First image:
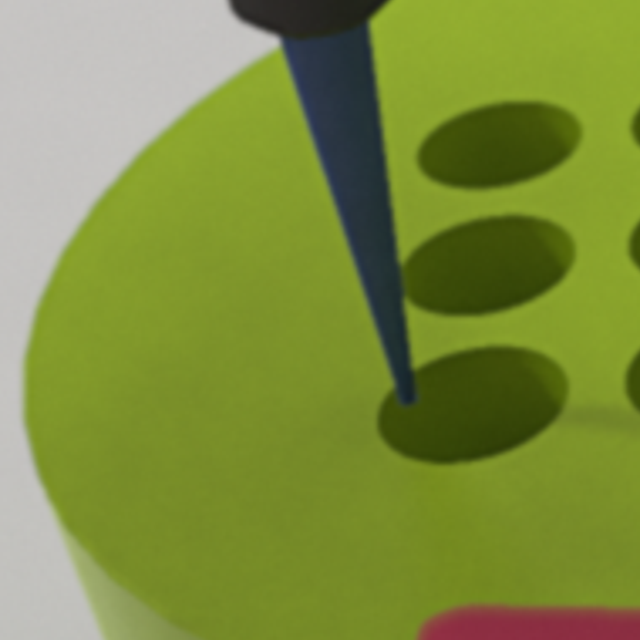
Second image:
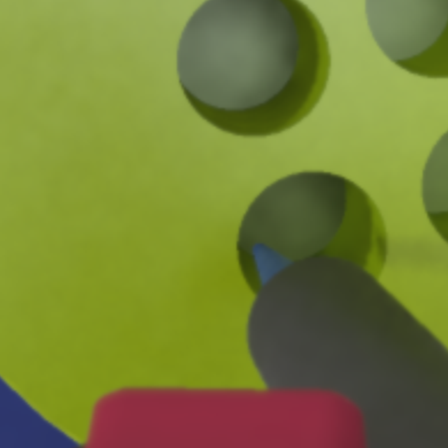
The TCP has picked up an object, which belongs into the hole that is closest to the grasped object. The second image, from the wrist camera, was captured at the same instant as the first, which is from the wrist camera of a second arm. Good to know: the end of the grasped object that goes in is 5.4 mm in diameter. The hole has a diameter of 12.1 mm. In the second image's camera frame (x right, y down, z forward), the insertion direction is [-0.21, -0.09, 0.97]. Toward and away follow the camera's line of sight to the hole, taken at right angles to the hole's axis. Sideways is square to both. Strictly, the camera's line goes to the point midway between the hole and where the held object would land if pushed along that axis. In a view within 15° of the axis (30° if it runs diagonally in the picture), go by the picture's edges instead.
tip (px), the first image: (408, 399)
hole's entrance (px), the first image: (473, 403)
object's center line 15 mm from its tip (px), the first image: (365, 210)
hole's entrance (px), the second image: (312, 245)
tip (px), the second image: (259, 249)
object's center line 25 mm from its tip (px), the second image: (307, 312)
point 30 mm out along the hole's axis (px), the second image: (357, 314)
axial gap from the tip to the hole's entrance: 0 mm
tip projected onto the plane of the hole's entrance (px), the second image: (259, 249)
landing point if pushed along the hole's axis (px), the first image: (409, 402)

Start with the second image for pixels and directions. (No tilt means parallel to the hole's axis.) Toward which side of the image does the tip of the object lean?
Left

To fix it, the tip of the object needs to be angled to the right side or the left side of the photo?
It needs to be angled to the right side.

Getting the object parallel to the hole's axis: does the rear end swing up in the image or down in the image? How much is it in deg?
1° up

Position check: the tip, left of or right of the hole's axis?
left

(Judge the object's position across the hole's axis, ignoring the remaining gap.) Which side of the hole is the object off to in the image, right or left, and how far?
Left, 4 mm

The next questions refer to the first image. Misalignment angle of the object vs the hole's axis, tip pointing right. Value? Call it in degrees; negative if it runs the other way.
-2

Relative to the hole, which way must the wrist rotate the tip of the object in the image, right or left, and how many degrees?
Right, 2 degrees
